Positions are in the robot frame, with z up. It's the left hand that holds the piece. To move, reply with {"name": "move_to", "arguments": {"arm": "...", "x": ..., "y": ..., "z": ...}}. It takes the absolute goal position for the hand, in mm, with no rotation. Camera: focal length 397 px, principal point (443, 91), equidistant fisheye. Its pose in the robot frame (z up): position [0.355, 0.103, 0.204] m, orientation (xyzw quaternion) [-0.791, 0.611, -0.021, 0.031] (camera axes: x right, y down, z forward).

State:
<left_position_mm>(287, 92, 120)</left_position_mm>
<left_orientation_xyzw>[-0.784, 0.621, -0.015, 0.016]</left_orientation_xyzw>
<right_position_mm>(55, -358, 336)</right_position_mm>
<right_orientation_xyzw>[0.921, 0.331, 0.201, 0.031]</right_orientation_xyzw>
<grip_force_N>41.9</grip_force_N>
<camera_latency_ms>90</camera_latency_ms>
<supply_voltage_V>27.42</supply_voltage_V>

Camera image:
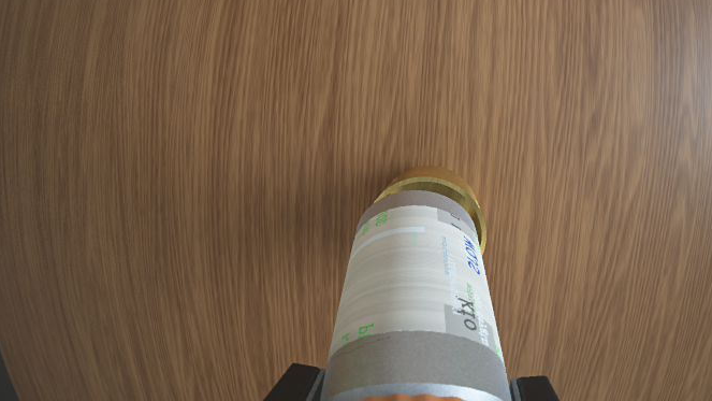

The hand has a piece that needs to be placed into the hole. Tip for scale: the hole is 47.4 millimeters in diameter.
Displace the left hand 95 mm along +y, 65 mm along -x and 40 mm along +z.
{"name": "move_to", "arguments": {"arm": "left", "x": 222, "y": 187, "z": 160}}
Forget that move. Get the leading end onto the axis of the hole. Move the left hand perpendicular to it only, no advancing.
{"name": "move_to", "arguments": {"arm": "left", "x": 284, "y": 89, "z": 120}}
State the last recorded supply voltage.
27.42 V
